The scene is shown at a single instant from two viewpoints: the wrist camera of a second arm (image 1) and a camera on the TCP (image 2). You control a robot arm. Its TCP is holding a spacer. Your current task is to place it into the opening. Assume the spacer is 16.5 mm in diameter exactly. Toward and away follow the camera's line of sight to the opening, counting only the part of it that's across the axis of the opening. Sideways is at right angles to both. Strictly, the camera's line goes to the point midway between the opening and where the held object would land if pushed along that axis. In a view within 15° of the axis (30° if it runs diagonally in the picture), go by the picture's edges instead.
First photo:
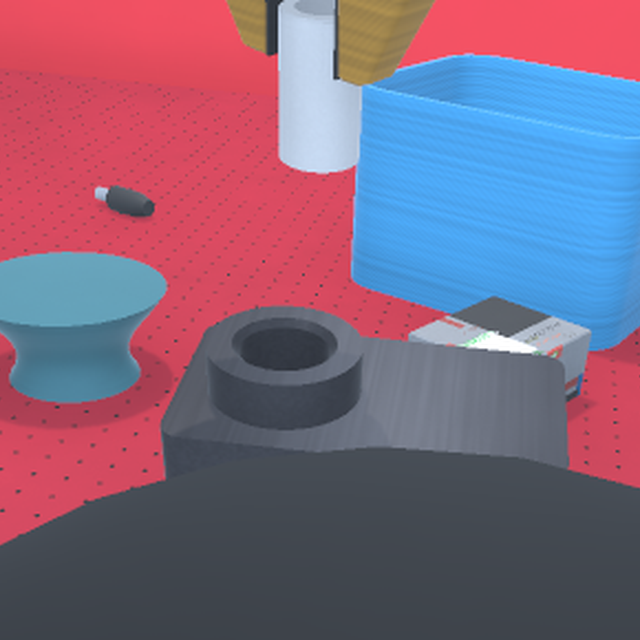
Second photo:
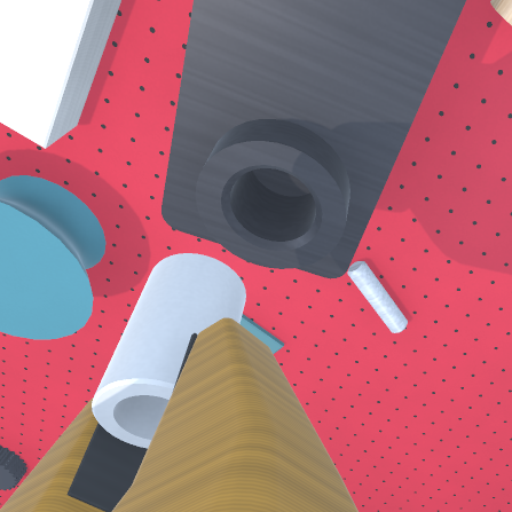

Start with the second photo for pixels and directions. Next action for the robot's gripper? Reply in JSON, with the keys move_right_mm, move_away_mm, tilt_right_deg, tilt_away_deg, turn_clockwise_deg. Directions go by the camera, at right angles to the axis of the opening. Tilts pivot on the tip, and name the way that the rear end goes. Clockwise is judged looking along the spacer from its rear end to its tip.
{"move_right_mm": 7.9, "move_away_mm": 5.5, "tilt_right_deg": -2, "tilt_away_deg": 1, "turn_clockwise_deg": 0}
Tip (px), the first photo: [319, 155]
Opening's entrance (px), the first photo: [284, 343]
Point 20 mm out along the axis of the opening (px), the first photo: [284, 260]
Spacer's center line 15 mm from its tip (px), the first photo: [320, 81]
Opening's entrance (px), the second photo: [272, 210]
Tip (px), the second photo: [198, 290]
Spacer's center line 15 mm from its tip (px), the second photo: [177, 350]
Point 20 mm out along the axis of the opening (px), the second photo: [255, 260]
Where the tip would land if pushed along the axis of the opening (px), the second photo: [246, 178]
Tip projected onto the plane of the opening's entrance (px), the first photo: [316, 329]
